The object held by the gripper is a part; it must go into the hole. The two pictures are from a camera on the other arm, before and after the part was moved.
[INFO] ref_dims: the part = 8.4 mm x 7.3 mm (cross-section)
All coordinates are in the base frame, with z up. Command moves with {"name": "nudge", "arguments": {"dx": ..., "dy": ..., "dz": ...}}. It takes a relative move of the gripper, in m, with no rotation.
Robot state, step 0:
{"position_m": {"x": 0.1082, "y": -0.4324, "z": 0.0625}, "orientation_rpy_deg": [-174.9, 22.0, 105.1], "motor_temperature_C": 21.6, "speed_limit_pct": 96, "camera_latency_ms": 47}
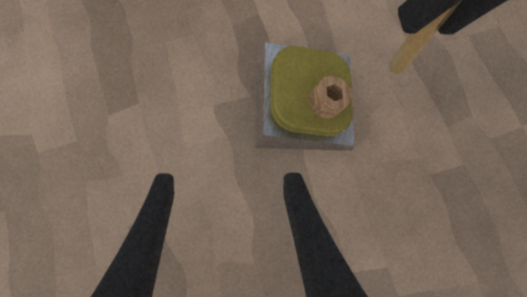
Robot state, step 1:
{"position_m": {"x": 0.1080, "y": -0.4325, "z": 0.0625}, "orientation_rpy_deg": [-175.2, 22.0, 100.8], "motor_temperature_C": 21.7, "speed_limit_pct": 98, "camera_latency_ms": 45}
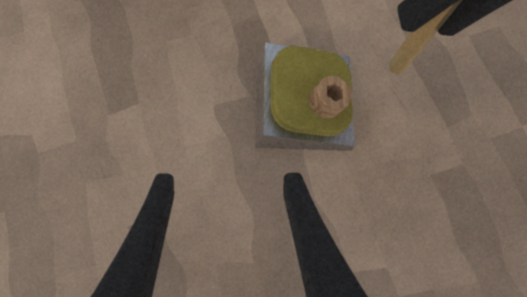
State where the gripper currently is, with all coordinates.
{"x": 0.1080, "y": -0.4325, "z": 0.0625}
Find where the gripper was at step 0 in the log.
{"x": 0.1082, "y": -0.4324, "z": 0.0625}
